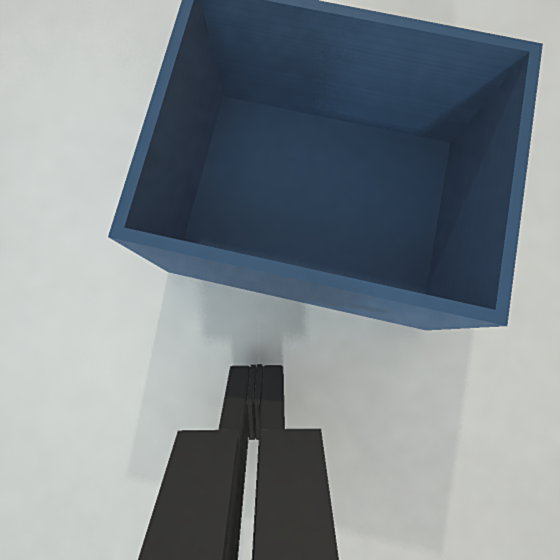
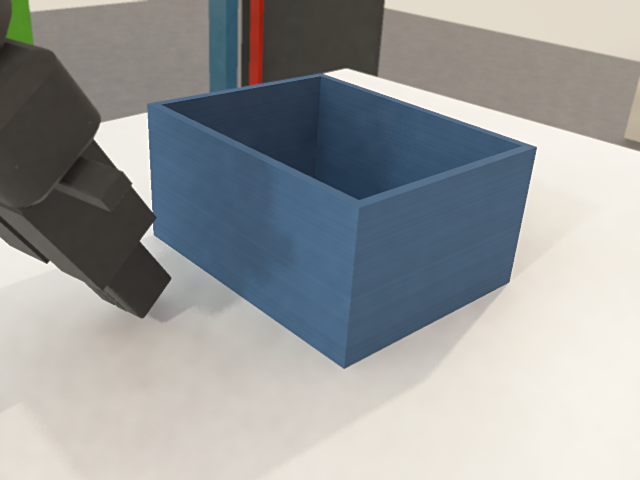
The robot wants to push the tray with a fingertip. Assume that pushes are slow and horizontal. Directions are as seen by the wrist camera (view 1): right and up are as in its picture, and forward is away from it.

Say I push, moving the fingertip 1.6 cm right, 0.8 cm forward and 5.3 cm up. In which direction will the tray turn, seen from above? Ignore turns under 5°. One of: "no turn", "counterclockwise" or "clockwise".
no turn

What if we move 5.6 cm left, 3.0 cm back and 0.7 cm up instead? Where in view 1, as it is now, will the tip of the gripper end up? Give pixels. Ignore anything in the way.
[85, 386]

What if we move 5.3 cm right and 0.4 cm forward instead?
[381, 379]

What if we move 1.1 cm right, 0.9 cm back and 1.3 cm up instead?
[283, 354]

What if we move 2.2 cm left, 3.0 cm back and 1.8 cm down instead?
[187, 461]

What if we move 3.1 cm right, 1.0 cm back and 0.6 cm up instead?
[334, 372]
